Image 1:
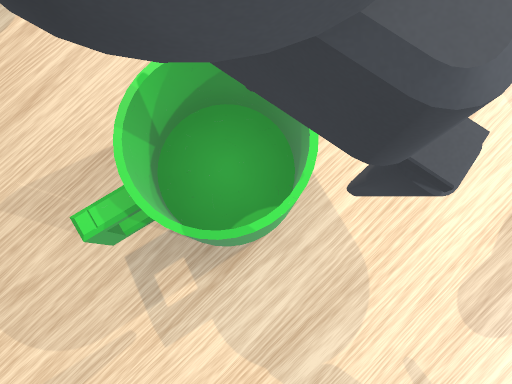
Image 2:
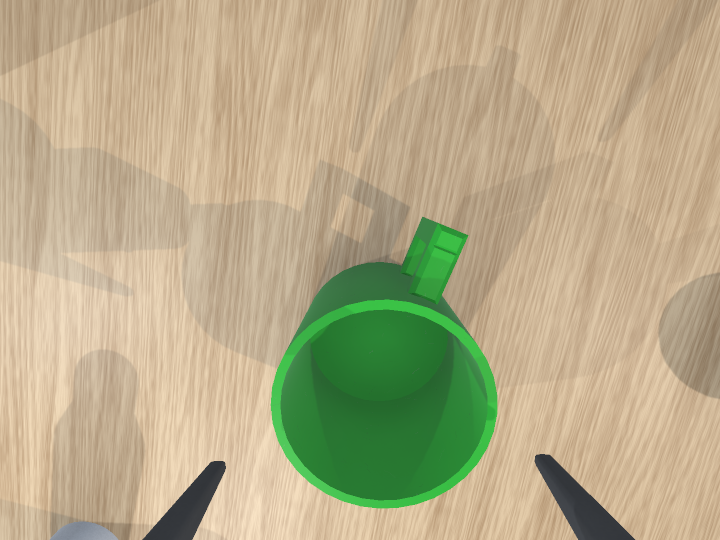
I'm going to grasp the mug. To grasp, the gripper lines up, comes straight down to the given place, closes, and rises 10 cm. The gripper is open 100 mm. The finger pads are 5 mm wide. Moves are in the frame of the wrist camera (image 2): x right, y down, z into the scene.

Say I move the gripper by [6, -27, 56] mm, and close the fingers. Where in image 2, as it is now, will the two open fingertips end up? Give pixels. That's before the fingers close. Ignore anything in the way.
[278, 349] and [495, 343]

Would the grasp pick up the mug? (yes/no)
yes

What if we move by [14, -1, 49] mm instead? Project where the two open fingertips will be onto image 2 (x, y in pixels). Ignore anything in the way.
[292, 409] and [518, 404]

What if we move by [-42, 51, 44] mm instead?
[161, 534] and [391, 530]

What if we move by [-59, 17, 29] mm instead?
[103, 472] and [353, 468]

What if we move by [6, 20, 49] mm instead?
[276, 457] and [501, 453]

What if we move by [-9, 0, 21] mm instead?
[218, 439] and [485, 433]

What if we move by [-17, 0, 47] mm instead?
[222, 414] and [449, 409]

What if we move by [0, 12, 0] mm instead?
[225, 502] and [534, 497]
